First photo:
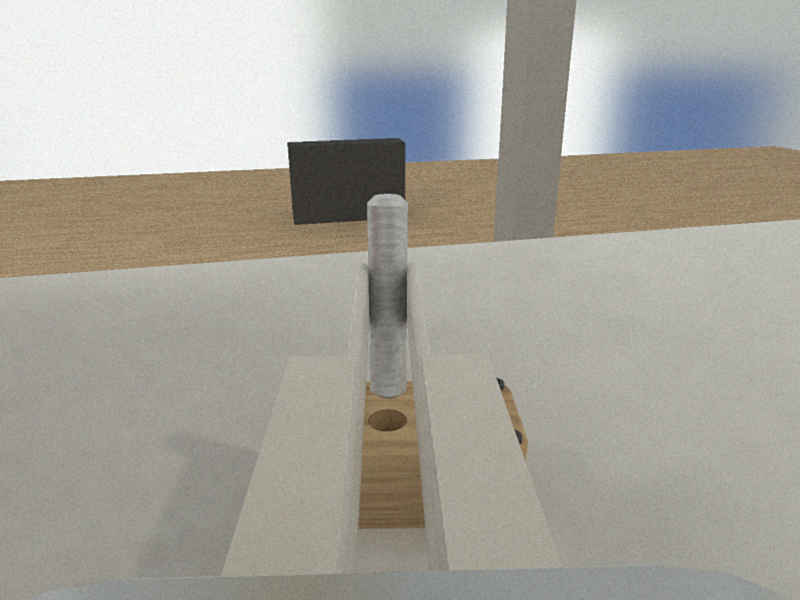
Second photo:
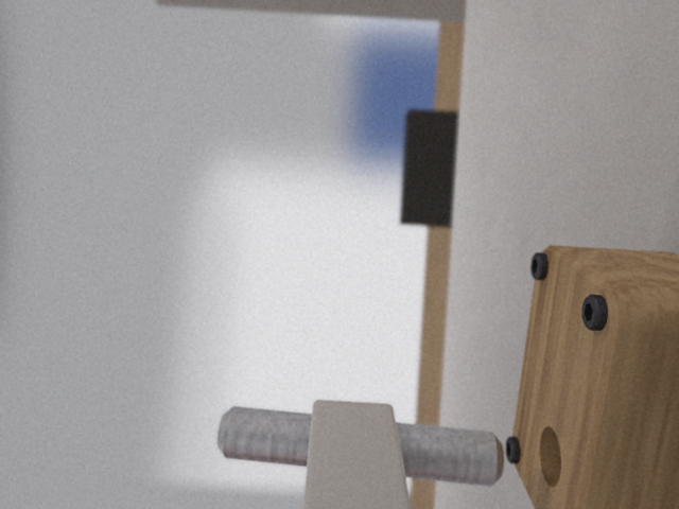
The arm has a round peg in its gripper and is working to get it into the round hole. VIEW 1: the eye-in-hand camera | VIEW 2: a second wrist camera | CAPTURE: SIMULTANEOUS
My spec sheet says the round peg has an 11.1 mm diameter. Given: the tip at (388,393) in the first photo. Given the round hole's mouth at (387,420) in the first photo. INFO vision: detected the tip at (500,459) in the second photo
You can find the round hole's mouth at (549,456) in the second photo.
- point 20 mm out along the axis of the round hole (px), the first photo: (386,365)
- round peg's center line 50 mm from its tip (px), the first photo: (387,233)
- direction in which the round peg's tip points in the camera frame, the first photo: [0.00, 0.95, 0.33]
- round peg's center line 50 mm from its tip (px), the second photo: (268,435)
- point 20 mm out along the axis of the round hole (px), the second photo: (458,451)
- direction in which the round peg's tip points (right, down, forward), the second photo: [0.99, 0.08, -0.06]
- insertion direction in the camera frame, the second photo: [1.00, 0.06, 0.00]
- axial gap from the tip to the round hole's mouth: 11.7 mm
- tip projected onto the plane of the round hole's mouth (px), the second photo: (555,462)
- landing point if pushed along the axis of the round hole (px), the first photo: (388,425)
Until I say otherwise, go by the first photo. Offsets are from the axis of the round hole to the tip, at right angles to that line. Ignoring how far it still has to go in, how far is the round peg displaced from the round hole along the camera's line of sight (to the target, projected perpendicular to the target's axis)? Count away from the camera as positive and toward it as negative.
-3.0 mm
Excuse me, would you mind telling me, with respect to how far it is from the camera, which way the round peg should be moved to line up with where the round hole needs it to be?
Farther from the camera
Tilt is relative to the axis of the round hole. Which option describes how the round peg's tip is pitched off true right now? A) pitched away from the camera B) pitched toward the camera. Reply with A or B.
B
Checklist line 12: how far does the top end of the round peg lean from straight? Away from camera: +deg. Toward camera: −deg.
4°
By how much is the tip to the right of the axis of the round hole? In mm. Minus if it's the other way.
0.4
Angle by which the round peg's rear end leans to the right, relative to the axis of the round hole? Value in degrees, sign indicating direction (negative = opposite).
1
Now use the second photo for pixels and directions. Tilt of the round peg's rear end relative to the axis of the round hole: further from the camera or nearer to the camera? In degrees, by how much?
further, 3°
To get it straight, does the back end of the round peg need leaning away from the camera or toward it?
Toward the camera
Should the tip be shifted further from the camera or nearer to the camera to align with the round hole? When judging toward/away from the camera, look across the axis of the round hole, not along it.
further
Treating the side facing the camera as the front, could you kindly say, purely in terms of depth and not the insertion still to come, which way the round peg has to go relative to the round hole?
Toward the back
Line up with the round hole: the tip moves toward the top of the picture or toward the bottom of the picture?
up
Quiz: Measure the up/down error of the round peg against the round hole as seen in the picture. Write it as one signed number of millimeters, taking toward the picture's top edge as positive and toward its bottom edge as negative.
-1.2 mm
